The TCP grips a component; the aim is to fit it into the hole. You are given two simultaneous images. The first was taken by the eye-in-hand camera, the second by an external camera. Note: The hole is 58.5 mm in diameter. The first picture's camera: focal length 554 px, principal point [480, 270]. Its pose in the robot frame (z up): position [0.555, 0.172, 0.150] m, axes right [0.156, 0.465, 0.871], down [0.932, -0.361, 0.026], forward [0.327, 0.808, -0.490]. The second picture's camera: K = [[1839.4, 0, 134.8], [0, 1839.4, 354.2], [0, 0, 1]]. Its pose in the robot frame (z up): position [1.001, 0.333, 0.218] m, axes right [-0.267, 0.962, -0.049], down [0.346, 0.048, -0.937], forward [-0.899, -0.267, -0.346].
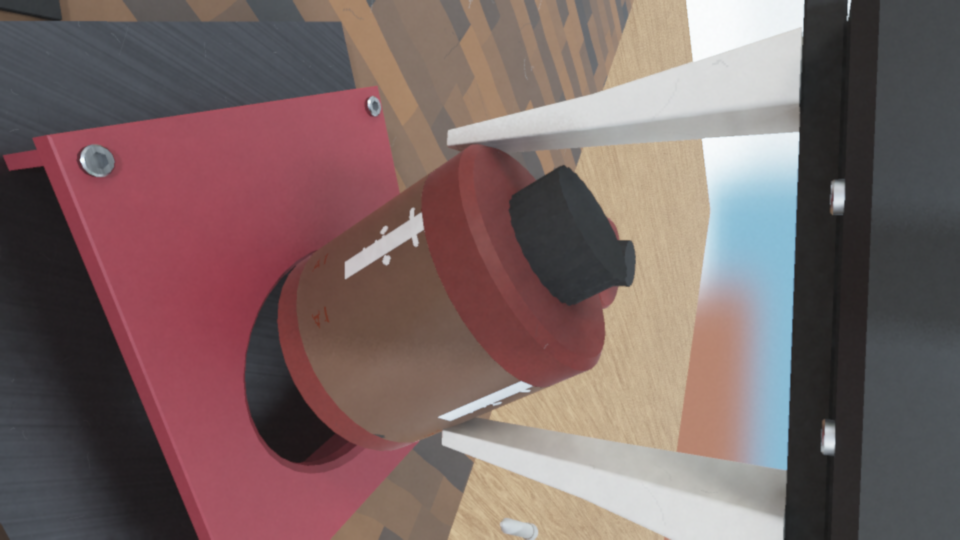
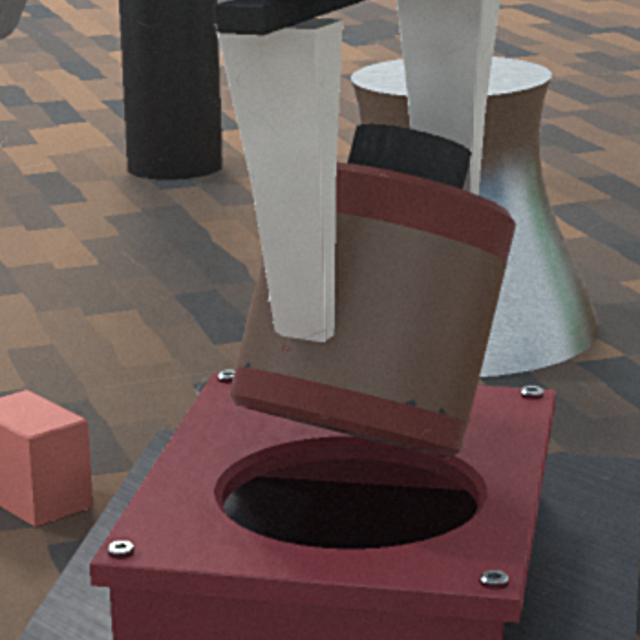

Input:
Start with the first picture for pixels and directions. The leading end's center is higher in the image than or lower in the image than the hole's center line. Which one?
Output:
Higher
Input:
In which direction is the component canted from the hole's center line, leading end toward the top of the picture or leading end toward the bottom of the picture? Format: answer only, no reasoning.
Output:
Down
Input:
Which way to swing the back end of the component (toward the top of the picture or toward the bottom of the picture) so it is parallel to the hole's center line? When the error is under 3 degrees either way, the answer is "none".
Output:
Down
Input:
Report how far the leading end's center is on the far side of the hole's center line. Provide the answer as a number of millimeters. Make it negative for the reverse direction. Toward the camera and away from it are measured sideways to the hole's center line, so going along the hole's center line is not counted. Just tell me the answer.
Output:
-5.1
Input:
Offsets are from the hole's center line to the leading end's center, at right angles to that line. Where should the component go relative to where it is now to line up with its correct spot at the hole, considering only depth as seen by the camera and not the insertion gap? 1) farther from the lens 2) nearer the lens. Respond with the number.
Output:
1
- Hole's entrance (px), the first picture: [339, 357]
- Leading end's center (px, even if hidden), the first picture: [362, 348]
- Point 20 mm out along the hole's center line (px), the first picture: [397, 365]
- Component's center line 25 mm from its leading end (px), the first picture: [434, 308]
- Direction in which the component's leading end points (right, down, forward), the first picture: [-0.79, 0.44, 0.43]
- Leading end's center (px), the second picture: [342, 431]
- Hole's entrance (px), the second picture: [349, 488]
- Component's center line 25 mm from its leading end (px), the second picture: [368, 325]
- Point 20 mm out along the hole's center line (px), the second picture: [348, 407]
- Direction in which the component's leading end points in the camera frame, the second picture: [-0.24, 0.97, -0.03]
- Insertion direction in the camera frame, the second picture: [0.05, 0.94, 0.35]
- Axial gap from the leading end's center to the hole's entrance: 11.8 mm
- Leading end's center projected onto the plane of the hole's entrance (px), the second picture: [342, 478]
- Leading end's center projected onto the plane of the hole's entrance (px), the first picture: [328, 344]
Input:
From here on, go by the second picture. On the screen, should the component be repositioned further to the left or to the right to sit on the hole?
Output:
It should be repositioned further to the right.
